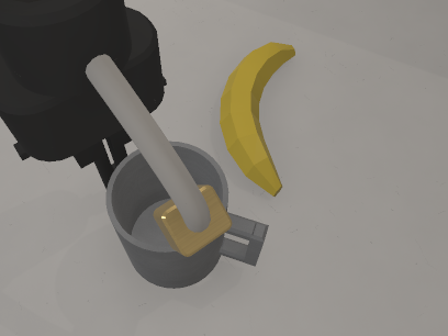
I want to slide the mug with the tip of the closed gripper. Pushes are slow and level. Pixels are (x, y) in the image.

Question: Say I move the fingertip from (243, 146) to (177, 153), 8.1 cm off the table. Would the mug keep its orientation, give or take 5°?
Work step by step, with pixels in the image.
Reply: In the image, it goes mostly left.
The center of mass is at (180, 225). Projected to the push's height, it's at (176, 198).
The push's line passes above the center of mass.
Pushing left, above the center of mass, turns it counterclockwise.
Answer: No
